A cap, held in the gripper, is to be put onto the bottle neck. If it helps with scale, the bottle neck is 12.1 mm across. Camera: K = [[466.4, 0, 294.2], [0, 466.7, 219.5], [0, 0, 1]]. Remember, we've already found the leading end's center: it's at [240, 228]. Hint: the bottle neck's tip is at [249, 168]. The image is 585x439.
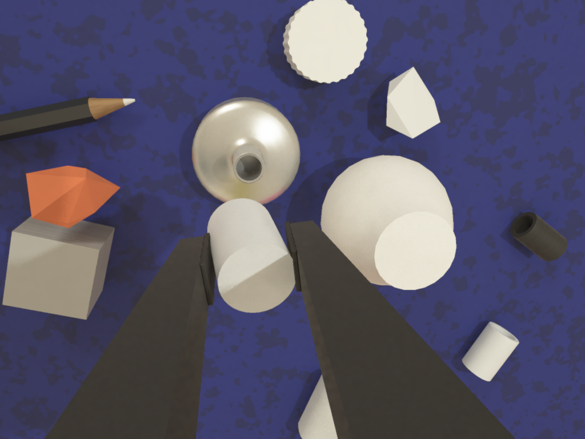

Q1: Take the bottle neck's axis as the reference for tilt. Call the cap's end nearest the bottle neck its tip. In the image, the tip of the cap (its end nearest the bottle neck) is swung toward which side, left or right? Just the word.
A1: left
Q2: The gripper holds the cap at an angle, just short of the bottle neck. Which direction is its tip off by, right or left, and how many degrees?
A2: Left, 7 degrees
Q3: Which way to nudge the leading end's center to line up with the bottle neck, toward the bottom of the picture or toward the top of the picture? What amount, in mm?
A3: 4.8 mm up
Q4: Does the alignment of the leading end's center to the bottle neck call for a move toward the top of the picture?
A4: Yes
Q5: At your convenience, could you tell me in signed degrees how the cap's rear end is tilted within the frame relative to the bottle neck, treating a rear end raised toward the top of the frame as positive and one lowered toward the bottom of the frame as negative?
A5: -5°
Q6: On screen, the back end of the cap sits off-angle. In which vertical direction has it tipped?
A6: Down
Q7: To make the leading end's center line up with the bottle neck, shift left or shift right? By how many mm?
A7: 4.7 mm right
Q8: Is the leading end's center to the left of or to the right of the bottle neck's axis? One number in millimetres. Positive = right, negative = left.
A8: -4.7
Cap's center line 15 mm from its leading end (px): [249, 253]
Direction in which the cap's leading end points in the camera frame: [-0.25, -0.41, 0.88]
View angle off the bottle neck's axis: 13 deg
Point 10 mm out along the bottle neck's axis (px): [250, 174]
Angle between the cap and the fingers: 9 deg
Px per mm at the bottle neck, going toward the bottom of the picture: 2.5
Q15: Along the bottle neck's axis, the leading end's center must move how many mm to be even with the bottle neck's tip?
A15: Unclear when looking along the axis: probably 39 to 58 mm. A side view would settle it.
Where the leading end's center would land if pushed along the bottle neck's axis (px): [237, 180]
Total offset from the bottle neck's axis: 6.7 mm
